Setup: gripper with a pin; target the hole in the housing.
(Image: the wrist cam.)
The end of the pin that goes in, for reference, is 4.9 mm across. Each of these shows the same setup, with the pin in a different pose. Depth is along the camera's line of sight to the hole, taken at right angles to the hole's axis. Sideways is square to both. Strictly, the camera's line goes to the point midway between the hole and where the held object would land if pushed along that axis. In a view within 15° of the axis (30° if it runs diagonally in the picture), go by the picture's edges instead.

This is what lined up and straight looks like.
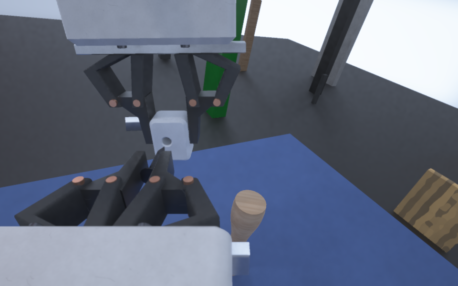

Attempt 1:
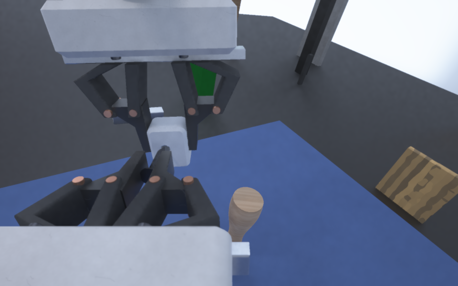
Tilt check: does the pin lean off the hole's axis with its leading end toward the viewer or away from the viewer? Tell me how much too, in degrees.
3° away

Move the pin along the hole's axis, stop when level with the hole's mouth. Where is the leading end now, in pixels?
[164, 145]

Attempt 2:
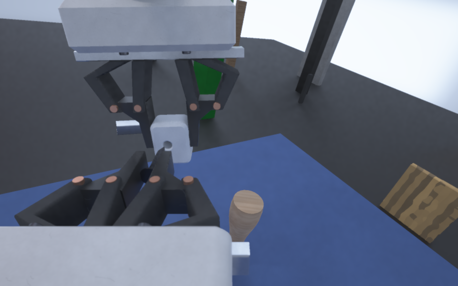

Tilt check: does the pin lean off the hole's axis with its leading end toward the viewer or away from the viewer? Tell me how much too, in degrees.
1° toward

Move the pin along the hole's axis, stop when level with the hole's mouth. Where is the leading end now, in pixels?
[166, 141]

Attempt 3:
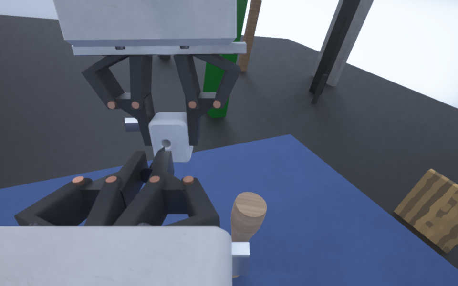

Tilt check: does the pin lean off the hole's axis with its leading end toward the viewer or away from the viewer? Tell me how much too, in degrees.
0°

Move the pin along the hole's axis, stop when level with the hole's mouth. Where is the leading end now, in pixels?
[165, 144]

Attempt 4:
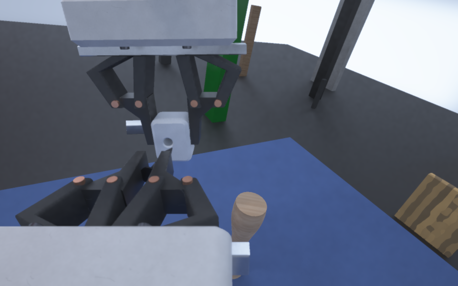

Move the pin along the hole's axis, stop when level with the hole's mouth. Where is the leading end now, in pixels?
[174, 142]
